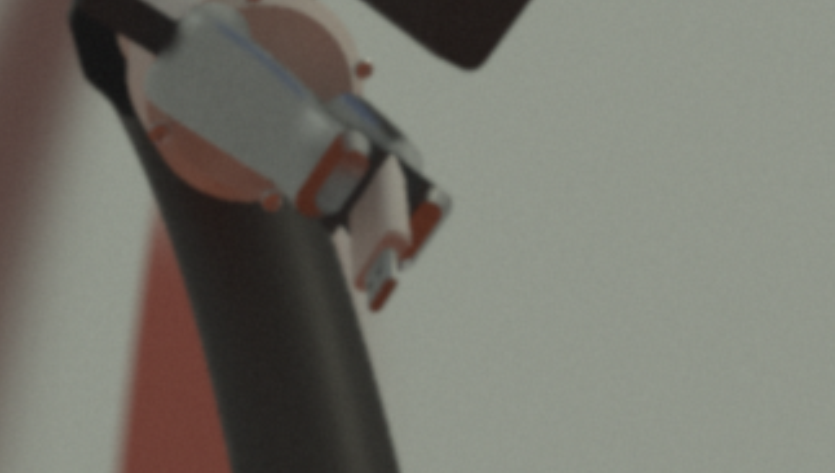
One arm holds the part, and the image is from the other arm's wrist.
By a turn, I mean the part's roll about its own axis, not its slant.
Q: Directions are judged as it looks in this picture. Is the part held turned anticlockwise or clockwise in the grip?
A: anticlockwise
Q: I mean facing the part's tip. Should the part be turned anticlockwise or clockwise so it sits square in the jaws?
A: clockwise
